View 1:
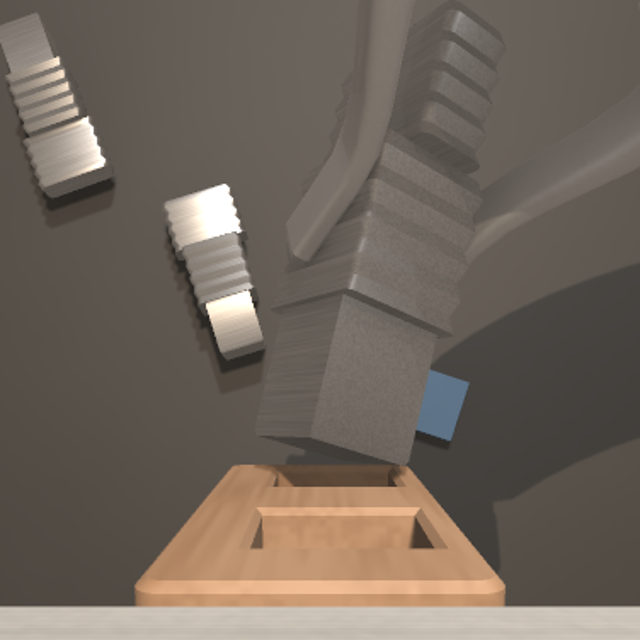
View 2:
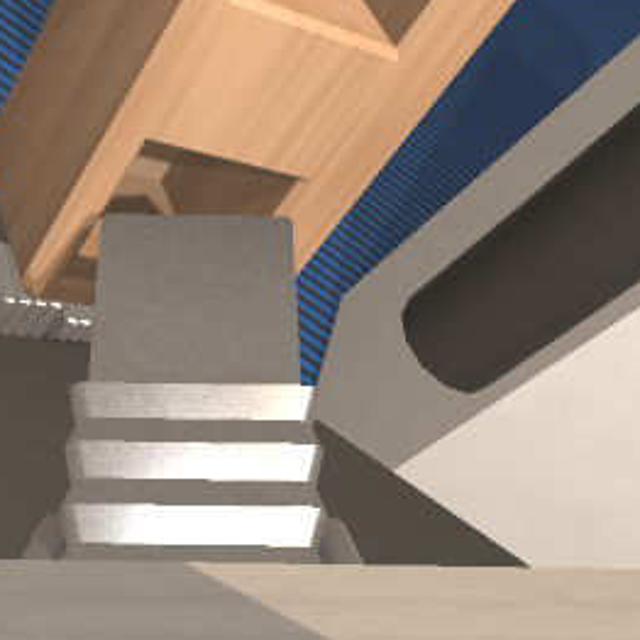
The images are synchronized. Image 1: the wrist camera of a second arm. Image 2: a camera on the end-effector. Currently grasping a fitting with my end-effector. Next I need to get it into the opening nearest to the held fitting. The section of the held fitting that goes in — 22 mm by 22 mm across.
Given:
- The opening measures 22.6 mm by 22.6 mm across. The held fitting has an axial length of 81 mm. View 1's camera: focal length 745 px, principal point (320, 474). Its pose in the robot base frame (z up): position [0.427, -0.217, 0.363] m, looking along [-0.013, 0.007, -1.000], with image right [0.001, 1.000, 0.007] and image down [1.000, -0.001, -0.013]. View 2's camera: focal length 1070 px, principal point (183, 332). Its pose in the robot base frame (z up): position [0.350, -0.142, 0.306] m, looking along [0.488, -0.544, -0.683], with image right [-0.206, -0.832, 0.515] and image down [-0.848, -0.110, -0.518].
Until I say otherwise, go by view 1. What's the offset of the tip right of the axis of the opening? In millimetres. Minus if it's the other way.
-1
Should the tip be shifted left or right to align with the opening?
right
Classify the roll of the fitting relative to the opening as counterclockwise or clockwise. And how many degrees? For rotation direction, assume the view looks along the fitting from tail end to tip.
counterclockwise, 31°
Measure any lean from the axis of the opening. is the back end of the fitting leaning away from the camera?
yes
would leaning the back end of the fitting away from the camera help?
no
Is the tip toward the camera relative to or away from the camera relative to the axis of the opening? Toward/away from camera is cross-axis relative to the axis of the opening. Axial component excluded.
away
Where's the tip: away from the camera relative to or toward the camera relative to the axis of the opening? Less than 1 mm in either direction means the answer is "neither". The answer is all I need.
away
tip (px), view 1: (328, 450)
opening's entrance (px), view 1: (334, 475)
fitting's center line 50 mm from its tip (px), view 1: (386, 203)
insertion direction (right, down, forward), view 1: [0.00, 0.99, 0.15]
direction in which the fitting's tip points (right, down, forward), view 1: [-0.23, 0.97, -0.07]
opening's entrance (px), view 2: (183, 233)
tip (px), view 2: (196, 269)
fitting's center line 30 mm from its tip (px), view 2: (193, 489)
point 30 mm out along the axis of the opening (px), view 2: (263, 425)
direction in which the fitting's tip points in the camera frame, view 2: [0.02, -0.83, 0.56]
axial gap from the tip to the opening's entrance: 5 mm
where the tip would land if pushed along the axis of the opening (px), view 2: (185, 243)
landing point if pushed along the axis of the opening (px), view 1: (328, 474)
